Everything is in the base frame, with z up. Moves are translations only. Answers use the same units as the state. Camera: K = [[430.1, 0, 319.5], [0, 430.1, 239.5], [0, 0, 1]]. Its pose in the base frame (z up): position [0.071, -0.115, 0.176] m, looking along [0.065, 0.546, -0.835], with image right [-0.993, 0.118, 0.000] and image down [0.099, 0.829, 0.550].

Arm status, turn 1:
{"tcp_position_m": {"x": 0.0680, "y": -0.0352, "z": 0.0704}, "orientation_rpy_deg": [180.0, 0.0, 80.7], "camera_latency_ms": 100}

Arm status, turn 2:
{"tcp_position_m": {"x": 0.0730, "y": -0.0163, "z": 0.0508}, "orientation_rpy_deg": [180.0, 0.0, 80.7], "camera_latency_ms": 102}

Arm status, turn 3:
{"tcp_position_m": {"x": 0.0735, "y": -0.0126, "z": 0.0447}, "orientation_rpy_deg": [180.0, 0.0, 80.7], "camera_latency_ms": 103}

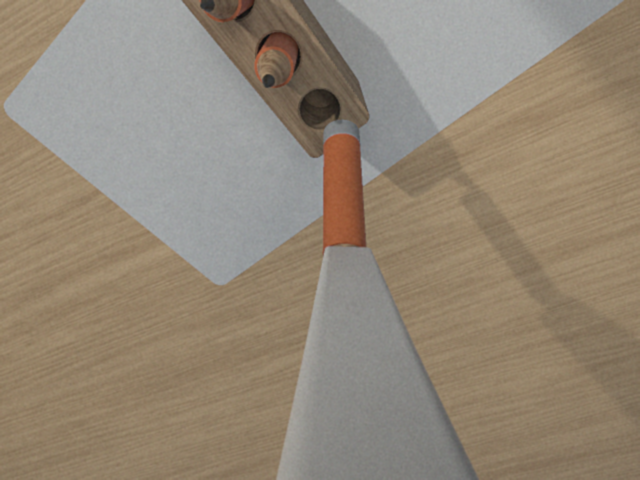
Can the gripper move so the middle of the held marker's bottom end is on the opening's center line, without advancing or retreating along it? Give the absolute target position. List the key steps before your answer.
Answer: Now at {"x": 0.0735, "y": -0.0126, "z": 0.0447}
Move by {"x": 0.0099, "y": -0.0043, "z": 0.0000}
x: 0.0735 + 0.0099 = 0.0834
y: -0.0126 - 0.0043 = -0.0169
z: 0.0447 + 0.0000 = 0.0447
Answer: {"x": 0.0834, "y": -0.0169, "z": 0.0447}
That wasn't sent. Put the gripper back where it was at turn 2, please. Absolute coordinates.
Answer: {"x": 0.0730, "y": -0.0163, "z": 0.0508}
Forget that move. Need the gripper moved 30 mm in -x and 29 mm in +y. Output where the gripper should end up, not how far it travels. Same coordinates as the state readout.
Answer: {"x": 0.0435, "y": 0.0164, "z": 0.0447}
